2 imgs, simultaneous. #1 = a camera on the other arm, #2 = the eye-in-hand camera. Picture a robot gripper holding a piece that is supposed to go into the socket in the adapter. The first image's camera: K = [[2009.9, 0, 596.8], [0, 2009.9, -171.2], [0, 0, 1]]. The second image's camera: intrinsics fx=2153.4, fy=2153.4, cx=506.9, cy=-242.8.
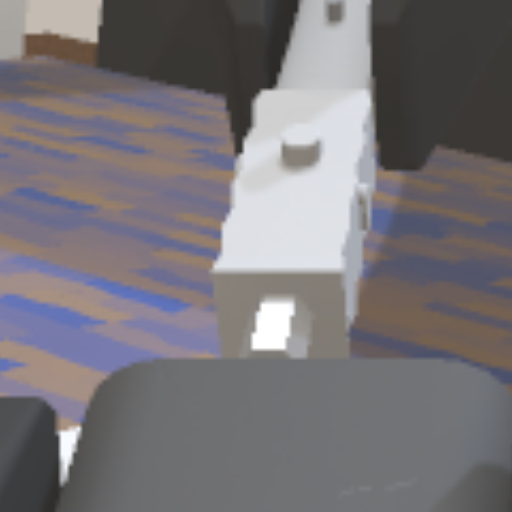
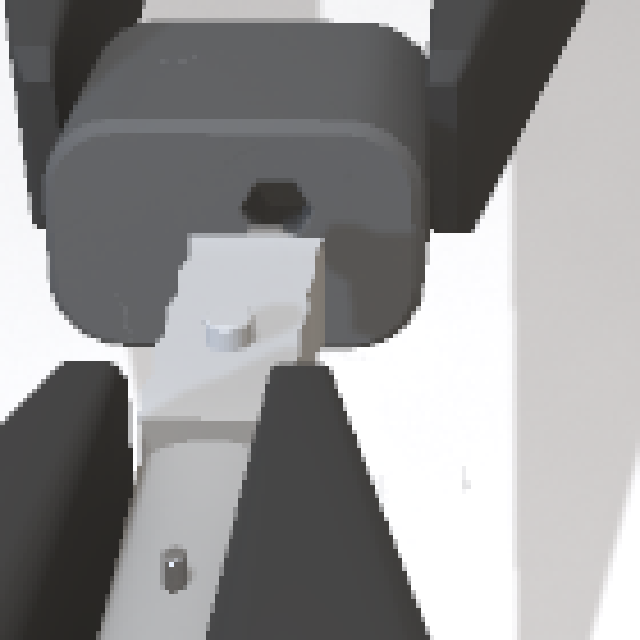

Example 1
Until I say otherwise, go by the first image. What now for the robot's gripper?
It's lined up and straight, so push it straight in.
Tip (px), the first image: x=270, y=371
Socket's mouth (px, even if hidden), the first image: x=258, y=430
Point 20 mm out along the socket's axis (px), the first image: x=305, y=195
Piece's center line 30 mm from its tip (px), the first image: x=331, y=62
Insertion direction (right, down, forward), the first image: [0.00, 0.48, -0.88]
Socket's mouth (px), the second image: x=276, y=211
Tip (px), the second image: x=267, y=249
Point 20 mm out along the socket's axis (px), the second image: x=231, y=390
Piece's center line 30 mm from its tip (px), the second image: x=188, y=567
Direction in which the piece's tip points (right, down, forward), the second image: [0.01, -0.27, 0.96]
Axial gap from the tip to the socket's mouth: 4.6 mm
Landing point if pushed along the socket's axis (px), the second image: x=276, y=213
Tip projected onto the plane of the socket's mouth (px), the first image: x=258, y=431
